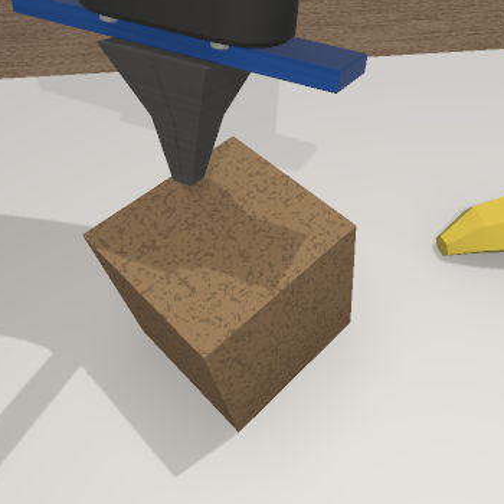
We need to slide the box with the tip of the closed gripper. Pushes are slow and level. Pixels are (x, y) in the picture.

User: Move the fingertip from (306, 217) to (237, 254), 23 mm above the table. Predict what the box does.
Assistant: It slides, and turns counterclockwise by about 20° (seen from above).
